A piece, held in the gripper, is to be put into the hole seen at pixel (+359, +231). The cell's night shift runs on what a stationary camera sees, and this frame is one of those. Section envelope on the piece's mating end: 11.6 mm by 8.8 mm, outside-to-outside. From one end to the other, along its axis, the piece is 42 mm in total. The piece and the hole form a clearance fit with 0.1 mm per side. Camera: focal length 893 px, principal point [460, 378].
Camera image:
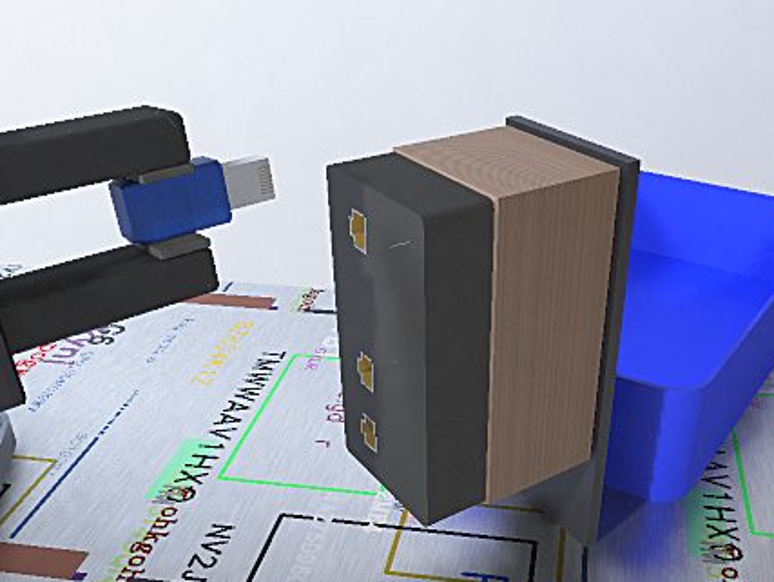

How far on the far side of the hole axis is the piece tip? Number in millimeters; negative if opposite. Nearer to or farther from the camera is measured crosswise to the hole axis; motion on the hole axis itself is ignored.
-13.7

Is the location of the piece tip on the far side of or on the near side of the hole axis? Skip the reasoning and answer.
Near side

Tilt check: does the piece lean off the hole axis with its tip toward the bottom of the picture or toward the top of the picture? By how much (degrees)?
Up, 3 deg

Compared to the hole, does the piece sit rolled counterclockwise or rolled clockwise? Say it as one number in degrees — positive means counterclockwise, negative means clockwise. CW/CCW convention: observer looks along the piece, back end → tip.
+7
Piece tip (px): [266, 176]
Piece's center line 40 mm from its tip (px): [130, 210]
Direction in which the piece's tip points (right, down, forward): [0.77, -0.34, 0.54]
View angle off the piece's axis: 65 deg
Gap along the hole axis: 31.2 mm
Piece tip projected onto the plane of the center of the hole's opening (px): [362, 157]
